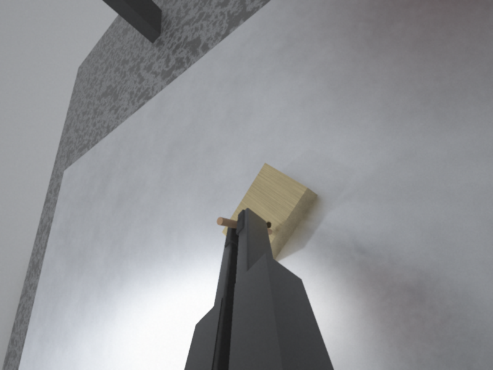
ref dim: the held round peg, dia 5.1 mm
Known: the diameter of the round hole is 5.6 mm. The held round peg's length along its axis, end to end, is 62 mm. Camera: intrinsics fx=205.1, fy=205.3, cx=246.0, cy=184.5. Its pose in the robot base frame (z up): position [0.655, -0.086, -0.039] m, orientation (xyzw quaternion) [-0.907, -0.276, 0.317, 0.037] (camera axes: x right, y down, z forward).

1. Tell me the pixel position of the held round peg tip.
[269, 231]

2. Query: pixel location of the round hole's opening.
[268, 224]

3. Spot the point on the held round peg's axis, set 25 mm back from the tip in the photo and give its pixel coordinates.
[253, 228]

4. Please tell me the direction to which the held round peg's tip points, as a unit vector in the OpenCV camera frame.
[0.59, 0.28, 0.76]

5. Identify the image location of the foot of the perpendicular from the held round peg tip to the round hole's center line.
[265, 224]

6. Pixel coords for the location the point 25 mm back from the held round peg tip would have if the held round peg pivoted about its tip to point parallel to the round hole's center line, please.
[254, 229]

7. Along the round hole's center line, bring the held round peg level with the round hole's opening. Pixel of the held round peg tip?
[272, 232]

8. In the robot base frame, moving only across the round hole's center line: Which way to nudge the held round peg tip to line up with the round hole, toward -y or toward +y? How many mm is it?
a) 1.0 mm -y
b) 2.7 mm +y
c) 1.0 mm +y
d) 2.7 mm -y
b

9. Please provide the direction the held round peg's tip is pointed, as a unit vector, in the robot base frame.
[0.07, -0.01, -1.00]

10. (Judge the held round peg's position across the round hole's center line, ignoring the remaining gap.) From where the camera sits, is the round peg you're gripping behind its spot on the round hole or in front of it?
In front

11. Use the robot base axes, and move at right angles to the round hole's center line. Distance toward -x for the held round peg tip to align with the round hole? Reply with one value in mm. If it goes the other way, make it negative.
7.2

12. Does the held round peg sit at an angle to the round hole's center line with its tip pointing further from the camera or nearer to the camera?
Nearer

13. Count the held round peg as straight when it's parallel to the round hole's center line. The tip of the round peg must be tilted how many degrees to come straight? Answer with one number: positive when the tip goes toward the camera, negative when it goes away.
-3°

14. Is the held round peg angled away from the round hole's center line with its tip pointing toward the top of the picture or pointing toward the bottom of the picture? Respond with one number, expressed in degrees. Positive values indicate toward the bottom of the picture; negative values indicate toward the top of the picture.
2

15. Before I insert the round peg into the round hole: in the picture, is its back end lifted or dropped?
Lifted
